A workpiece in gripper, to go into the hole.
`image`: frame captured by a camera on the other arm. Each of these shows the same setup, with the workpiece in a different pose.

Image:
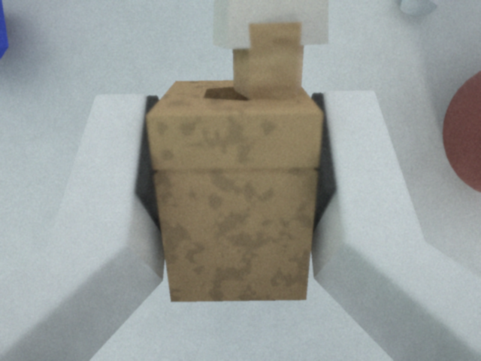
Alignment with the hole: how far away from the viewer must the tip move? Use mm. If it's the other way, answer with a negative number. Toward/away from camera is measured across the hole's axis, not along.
0.5
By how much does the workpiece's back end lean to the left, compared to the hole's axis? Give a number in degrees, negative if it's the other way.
0
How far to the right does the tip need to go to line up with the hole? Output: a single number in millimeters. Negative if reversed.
-5.2
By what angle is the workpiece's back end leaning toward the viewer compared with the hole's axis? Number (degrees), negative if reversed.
0

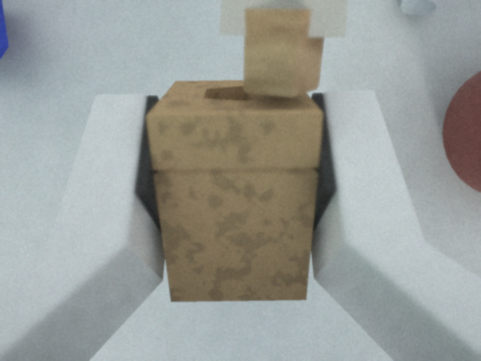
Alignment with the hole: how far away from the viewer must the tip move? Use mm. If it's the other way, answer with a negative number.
5.6
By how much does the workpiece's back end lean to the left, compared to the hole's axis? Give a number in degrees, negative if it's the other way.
-2
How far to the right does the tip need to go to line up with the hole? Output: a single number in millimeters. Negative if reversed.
-6.2
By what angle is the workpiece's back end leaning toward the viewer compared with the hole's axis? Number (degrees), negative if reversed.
0

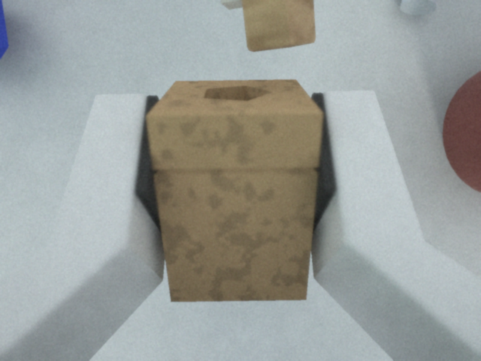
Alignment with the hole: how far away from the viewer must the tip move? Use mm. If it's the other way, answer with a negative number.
-3.3
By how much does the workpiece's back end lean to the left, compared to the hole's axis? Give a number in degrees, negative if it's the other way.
7
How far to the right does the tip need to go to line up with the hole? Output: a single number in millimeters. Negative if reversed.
-6.8
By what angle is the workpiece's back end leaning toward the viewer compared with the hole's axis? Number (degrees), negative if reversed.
-8

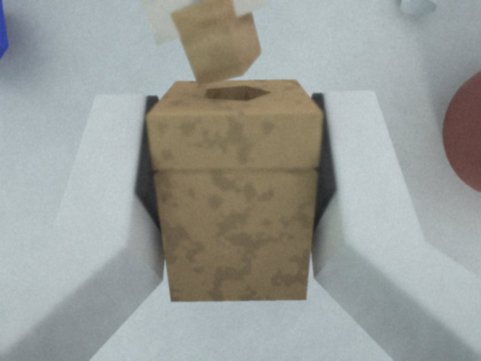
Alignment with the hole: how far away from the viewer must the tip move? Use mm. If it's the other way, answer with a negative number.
1.5
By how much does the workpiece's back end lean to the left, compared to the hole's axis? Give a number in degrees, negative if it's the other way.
16
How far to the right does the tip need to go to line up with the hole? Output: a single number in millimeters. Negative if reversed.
1.3
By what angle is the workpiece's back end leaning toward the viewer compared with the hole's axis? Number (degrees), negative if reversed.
14

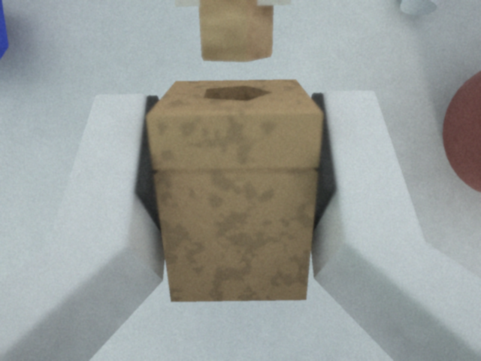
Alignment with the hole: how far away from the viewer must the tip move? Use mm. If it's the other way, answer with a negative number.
0.0
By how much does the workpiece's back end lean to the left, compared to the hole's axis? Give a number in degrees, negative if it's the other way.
0
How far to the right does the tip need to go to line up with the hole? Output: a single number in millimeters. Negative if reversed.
0.0
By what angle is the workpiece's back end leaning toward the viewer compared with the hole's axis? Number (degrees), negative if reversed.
0

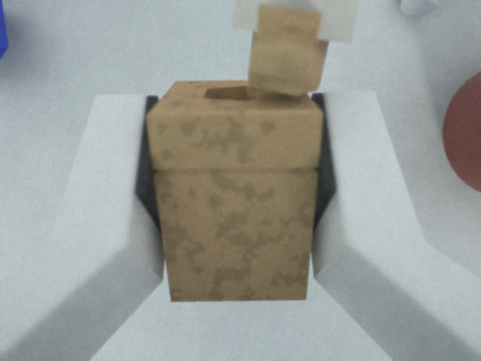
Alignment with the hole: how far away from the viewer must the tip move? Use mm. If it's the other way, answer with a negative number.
4.3
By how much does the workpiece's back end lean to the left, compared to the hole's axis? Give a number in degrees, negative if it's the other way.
-8
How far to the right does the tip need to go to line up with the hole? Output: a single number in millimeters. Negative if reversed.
-6.6

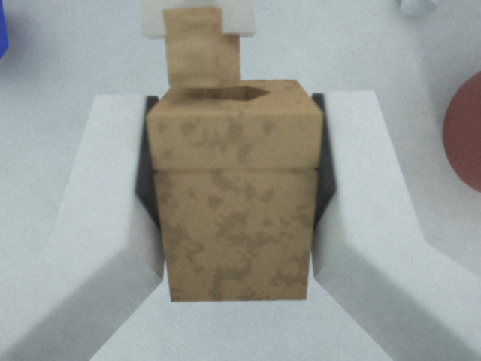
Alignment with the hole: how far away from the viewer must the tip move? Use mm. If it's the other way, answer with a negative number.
2.0
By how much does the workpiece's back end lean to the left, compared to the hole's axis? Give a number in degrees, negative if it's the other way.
0
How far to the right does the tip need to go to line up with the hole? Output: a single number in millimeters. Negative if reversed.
4.9
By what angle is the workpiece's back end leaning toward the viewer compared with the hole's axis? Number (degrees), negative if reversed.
-9

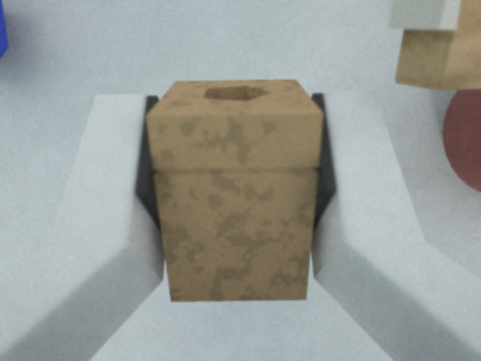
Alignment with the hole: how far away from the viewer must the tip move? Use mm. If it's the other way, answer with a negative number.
0.0
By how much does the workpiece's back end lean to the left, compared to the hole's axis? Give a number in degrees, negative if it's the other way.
-1
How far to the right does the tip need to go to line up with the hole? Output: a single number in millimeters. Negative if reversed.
-28.3
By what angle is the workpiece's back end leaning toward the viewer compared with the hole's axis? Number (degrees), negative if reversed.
-2
